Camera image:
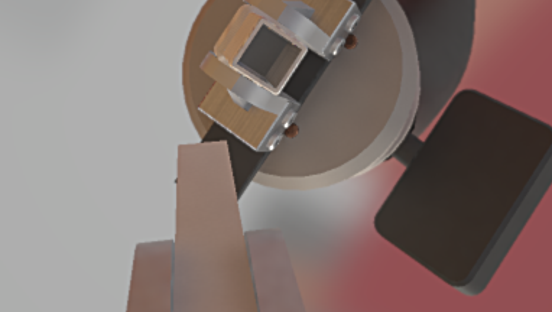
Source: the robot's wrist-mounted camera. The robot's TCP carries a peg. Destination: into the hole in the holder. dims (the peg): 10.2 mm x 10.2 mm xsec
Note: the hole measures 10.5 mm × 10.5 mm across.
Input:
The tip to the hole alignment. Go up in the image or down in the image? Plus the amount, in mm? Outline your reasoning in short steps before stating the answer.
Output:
Tip at (203, 163), hole at (269, 56)
Gap along the axis ≈ 3.6 mm
Pushed straight in, it lands at (202, 159)
Its miss has a component of 99.8 px down in the image
Scale that way ≈ 4.47 px/mm
Offset = 99.8 / 4.47 = 22.3 mm
Answer: 22.3 mm up
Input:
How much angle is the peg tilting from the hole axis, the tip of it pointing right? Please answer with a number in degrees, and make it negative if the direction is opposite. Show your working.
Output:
Tip at (203, 163)
30 mm back along its center line: (209, 234)
If it were straight, that would be at (214, 217)
The difference has a component of 5.4 px left
At about 6.03 px/mm, that's 5.4 / 6.03 = 0.9 mm
Its rear end leans asin(0.9 / 30) = 2° that way, so its tip points right
Answer: 2
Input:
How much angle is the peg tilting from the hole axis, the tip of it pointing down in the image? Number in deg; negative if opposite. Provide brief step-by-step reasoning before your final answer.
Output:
Tip at (203, 163)
30 mm back along its center line: (209, 234)
If it were straight, that would be at (214, 217)
The difference has a component of 17.1 px down in the image
At about 5.67 px/mm, that's 17.1 / 5.67 = 3.0 mm
Its rear end leans asin(3.0 / 30) = 6° that way, so its tip points up in the image
Answer: -6
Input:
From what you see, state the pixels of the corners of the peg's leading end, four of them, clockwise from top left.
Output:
(181, 146), (223, 142), (225, 180), (184, 184)
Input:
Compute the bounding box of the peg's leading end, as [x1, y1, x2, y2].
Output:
[181, 142, 225, 184]
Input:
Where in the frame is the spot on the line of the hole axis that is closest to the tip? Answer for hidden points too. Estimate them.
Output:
(272, 58)
